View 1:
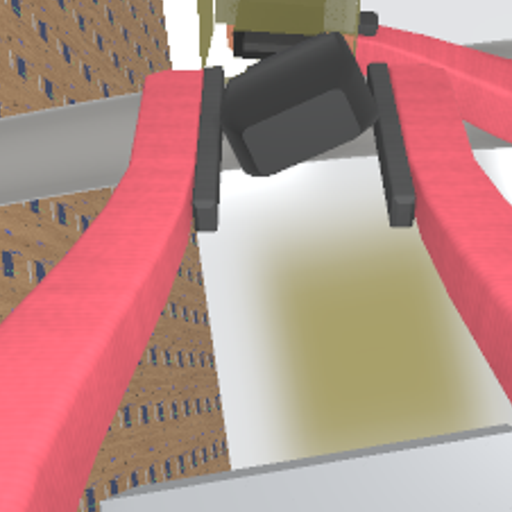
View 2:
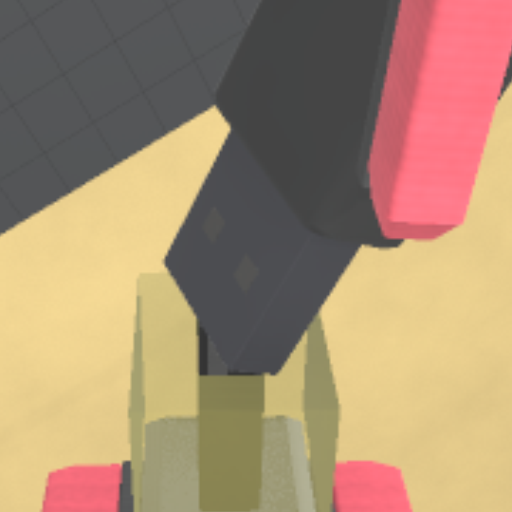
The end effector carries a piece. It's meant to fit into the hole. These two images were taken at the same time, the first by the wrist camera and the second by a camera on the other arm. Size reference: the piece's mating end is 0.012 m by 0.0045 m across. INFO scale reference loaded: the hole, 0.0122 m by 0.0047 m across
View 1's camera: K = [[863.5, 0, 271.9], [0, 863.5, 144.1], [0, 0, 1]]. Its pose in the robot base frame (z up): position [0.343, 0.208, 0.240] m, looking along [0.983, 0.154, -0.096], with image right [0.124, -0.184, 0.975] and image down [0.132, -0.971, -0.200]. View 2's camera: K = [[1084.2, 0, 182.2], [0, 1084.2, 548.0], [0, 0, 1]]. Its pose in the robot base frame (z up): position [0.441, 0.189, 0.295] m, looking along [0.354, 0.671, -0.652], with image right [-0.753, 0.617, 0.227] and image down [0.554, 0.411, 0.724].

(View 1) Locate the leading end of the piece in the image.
(291, 64)

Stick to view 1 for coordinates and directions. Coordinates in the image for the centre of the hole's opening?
(277, 47)

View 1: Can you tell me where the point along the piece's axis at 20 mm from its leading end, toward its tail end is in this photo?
(296, 97)

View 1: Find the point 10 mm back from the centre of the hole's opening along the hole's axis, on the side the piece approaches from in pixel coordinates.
(270, 92)

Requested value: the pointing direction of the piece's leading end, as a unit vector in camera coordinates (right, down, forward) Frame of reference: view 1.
[-0.01, -0.28, 0.96]

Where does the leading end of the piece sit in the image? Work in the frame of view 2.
(217, 318)

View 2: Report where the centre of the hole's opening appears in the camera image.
(229, 333)

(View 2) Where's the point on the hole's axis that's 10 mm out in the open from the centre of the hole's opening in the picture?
(230, 203)

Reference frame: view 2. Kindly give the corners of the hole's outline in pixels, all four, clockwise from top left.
(196, 297), (256, 296), (265, 374), (198, 375)

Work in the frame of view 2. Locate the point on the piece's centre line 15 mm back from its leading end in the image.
(325, 132)

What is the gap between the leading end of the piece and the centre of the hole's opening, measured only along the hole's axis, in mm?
2.4

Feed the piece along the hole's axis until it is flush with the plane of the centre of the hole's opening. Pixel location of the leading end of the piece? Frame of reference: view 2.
(217, 348)

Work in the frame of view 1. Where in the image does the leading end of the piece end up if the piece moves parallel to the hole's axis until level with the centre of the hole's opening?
(293, 53)

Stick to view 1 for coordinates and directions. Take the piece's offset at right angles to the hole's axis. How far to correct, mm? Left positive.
2.3 mm

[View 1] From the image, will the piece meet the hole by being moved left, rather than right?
Yes

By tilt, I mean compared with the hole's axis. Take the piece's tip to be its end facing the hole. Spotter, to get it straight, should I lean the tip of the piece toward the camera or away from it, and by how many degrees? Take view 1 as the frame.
Toward the camera, 26.7°

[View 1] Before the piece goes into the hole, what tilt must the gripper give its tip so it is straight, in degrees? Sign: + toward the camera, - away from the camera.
+26.7°

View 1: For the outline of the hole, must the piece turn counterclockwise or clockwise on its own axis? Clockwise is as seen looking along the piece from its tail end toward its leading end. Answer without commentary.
clockwise

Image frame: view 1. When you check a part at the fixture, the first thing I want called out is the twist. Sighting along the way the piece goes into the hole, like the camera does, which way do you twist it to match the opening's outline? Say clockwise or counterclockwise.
clockwise

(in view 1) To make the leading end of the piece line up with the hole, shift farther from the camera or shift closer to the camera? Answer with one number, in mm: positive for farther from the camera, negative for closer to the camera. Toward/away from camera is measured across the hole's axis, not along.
-0.7

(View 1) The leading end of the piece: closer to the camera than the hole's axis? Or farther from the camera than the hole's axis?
farther

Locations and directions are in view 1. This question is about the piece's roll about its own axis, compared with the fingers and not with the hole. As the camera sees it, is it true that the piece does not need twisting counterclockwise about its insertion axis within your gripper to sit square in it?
Yes
